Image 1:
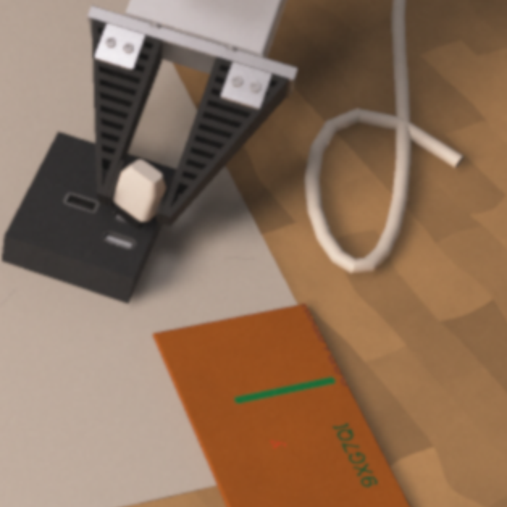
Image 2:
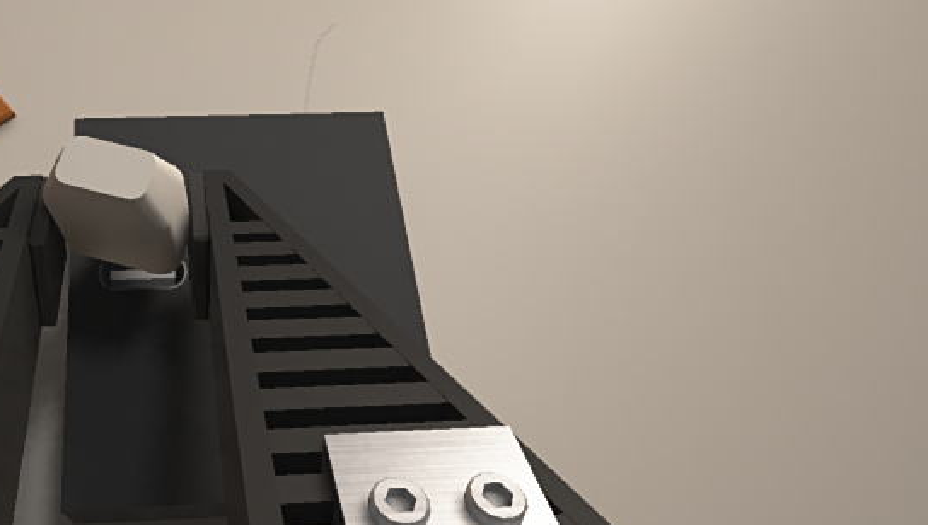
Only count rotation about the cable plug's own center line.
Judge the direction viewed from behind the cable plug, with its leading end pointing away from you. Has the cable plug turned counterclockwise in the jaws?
no

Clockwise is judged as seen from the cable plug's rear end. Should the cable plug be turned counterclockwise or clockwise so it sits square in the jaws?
counterclockwise

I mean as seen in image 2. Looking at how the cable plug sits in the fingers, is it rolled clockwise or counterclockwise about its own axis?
clockwise
